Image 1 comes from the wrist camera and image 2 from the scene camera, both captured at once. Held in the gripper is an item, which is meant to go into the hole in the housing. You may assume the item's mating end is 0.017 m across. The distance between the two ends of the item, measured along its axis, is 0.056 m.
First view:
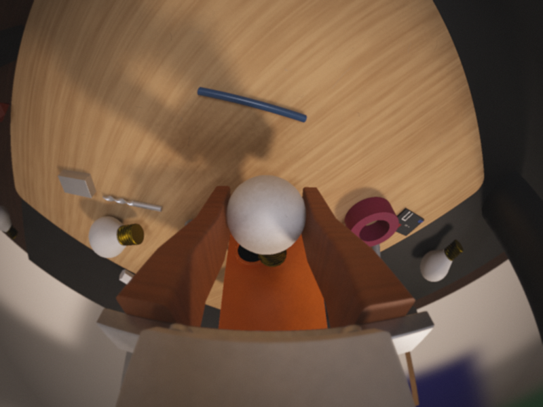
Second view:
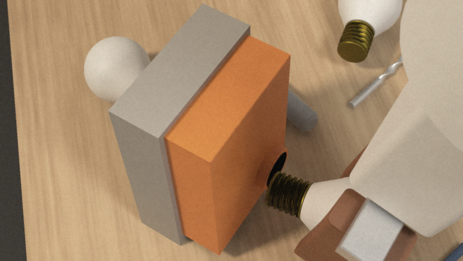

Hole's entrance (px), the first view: [252, 249]
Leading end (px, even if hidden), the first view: [272, 254]
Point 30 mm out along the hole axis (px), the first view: [249, 217]
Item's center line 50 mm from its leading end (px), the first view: [263, 196]
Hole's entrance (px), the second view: [276, 169]
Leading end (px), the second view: [272, 188]
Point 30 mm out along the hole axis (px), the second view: [334, 200]
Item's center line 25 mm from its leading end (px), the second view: [325, 207]
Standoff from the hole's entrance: 5.0 mm
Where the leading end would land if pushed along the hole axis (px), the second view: [262, 182]
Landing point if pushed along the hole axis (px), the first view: [272, 259]
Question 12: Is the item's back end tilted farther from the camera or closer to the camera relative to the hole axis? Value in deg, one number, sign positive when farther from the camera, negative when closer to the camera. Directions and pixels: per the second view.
-2.1
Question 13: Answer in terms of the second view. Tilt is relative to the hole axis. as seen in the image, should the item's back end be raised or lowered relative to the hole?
it should be lowered.
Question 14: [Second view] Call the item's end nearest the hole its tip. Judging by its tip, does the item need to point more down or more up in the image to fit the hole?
up
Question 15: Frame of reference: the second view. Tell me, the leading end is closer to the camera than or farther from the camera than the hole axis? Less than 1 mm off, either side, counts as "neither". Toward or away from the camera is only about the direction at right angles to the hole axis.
Closer
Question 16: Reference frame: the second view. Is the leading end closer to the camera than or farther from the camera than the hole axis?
Closer
